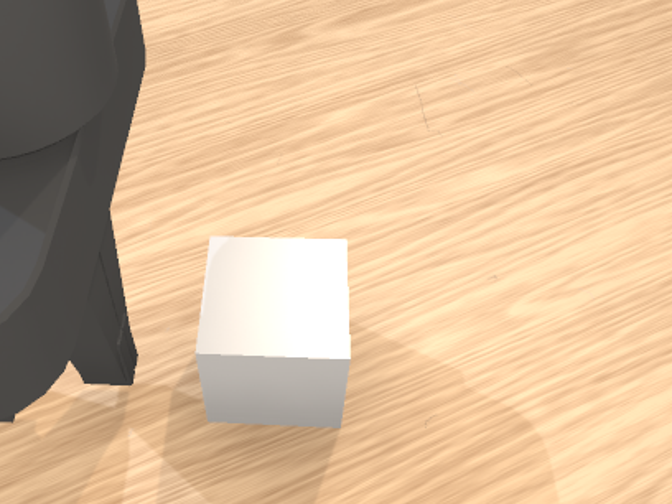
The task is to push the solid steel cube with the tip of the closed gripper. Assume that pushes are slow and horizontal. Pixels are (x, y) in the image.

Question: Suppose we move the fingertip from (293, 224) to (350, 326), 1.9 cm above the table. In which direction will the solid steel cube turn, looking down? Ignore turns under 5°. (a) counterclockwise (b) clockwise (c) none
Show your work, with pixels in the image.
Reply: In the image, it goes mostly down.
The center of mass is at (275, 332). Projected to the push's height, it's at (275, 339).
The push's line passes right of the center of mass.
Pushing down, right of the center of mass, turns it clockwise.
Answer: b
